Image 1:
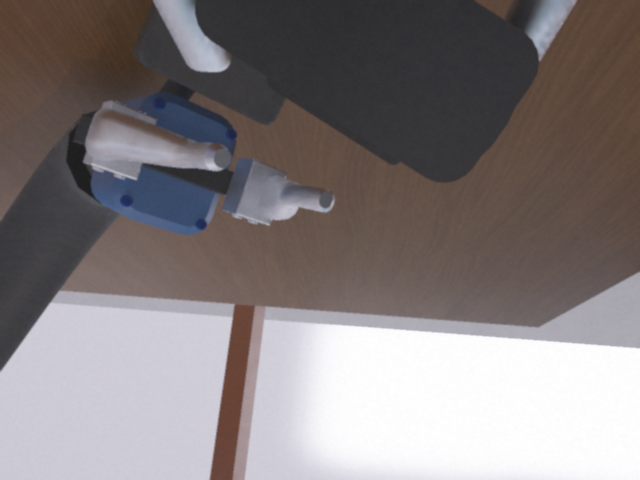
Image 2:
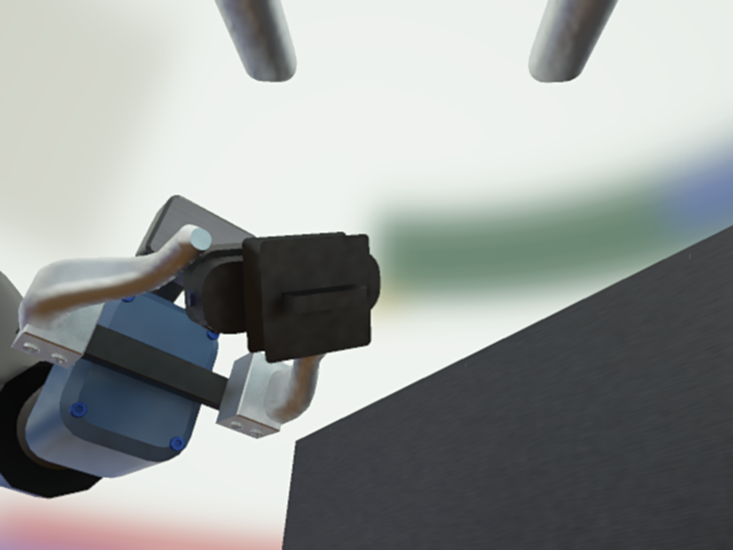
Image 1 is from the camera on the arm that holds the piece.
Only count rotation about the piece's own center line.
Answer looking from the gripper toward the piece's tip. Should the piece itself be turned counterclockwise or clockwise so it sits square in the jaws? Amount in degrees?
counterclockwise, 31 deg
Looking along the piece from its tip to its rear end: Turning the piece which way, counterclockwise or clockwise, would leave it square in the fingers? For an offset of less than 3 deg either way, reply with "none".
clockwise
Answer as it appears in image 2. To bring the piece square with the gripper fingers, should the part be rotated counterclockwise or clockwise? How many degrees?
clockwise, 31 deg
